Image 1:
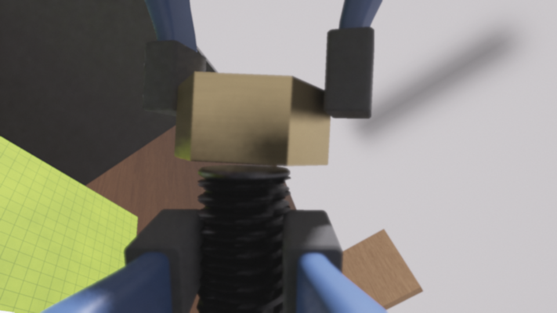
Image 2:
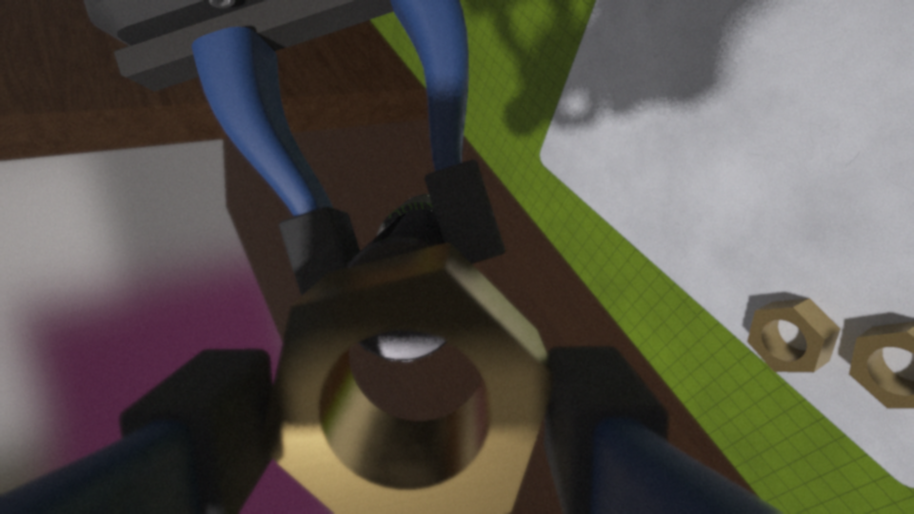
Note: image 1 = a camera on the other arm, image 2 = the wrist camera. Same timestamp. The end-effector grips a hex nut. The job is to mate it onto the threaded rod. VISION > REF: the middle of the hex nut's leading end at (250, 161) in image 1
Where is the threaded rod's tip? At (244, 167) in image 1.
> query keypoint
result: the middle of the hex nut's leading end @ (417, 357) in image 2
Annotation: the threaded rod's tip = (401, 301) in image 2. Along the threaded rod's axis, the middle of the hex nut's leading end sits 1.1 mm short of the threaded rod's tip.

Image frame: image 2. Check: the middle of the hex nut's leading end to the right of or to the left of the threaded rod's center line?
right

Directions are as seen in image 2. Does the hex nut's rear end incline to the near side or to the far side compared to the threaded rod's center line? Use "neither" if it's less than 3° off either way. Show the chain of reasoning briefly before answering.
If it were straight, the hex nut would be seen about 21° from end-on
It's seen about 23° from end-on
Its rear end leans 23 - 21 = 2° to the far side, so its leading end points to the near side
So: neither

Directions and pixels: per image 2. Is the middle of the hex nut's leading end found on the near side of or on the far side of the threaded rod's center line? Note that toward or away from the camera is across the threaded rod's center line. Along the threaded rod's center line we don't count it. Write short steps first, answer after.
Image 2: leading end at (417, 357), threaded rod at (401, 301)
Image 1: leading end at (250, 161), threaded rod at (244, 167)
Let g be the gap along the axis, d the offset away from image 2's camera, and s the offset to the right in image 2
s ≈ 5.3 mm
In image 2 it looks 8.6 mm out along the axis: 0.26 g + 0.96 d - 0.1 s = 8.6
In image 1 it looks 2.0 mm out along the axis: 1.0 g + 0.07 d + 0.05 s = 2.0
Solving: g = 1.1 mm, d = 9.2 mm
So: far side

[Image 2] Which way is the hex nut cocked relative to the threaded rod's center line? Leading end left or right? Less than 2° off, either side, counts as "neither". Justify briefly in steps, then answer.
Leading end at (417, 357)
20 mm back along its center line: (405, 411)
If it were straight, that would be at (408, 406)
The difference has a component of 2.4 px left
At about 6.93 px/mm, that's 2.4 / 6.93 = 0.3 mm
Its rear end leans asin(0.3 / 20) = 1° that way, so its leading end points right
So: neither

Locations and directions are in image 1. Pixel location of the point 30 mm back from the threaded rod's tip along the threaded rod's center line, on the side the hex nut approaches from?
(246, 48)

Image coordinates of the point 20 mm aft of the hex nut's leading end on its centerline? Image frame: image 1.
(253, 91)

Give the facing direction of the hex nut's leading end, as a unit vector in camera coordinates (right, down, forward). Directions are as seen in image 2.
[0.02, -0.19, 0.98]

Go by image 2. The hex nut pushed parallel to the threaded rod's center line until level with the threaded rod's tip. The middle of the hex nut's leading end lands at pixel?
(417, 355)

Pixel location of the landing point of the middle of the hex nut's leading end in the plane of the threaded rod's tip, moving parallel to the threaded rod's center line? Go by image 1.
(250, 164)
